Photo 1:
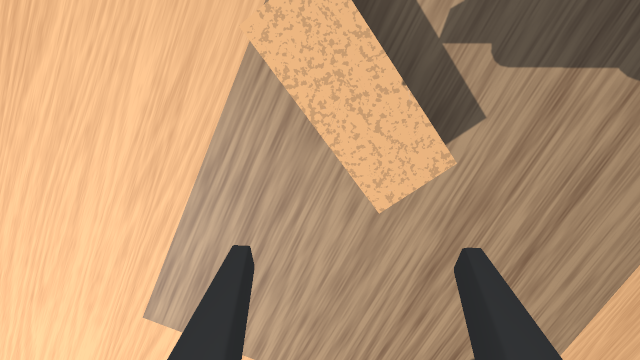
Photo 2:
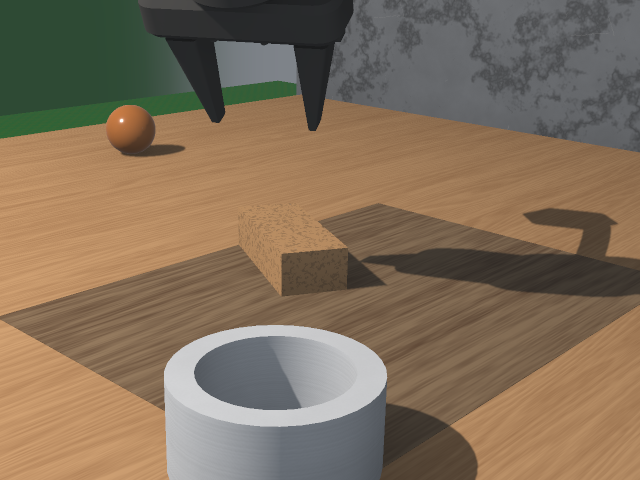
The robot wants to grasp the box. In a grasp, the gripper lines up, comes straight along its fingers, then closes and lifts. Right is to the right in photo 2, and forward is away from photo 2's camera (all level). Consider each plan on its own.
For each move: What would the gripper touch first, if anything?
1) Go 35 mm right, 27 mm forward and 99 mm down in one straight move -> The box
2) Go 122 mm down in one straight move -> The box
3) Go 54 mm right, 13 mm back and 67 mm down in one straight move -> Nothing
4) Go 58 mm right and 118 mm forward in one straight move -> Nothing
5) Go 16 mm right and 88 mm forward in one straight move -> Nothing
